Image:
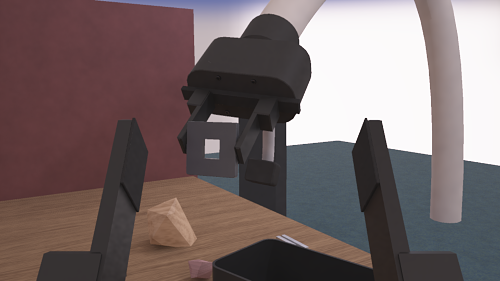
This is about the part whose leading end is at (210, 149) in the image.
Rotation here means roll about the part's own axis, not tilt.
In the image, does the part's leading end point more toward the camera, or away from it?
Toward

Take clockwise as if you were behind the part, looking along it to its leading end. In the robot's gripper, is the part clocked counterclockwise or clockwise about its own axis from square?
Clockwise

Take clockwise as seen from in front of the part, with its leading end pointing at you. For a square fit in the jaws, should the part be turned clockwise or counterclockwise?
Clockwise
